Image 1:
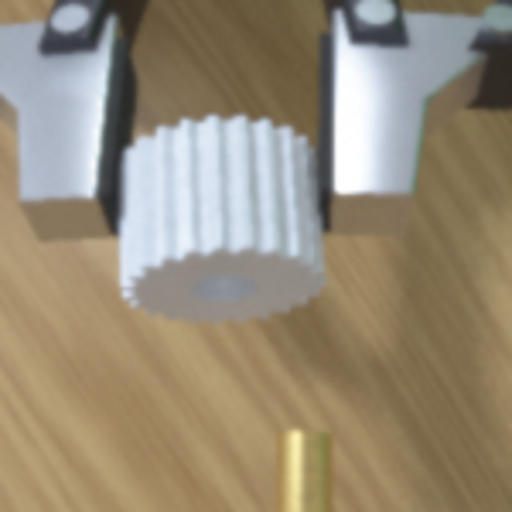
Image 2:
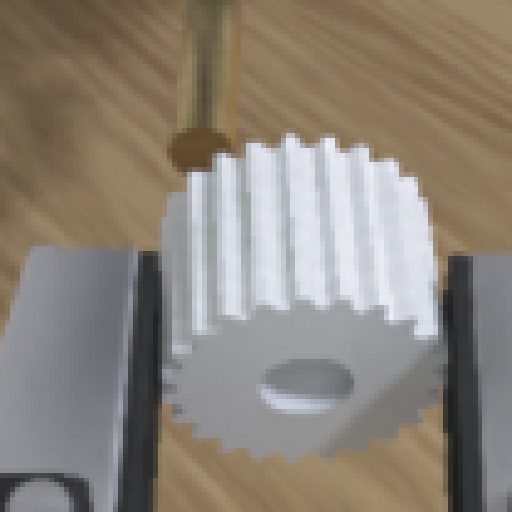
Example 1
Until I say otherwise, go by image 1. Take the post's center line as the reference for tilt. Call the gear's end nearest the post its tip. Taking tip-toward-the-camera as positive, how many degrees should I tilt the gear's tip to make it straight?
-9 degrees
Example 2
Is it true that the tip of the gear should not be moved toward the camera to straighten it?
Yes
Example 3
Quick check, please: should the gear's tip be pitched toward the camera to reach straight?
No
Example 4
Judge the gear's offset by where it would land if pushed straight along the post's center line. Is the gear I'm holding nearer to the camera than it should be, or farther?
It's nearer than it should be.
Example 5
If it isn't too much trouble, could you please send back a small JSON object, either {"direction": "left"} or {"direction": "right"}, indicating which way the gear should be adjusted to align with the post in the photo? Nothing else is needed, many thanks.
{"direction": "right"}
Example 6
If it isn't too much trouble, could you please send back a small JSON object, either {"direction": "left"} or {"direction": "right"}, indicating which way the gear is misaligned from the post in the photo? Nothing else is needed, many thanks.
{"direction": "left"}
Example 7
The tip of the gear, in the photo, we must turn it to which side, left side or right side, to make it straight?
left
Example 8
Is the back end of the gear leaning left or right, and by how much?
Left, 3°
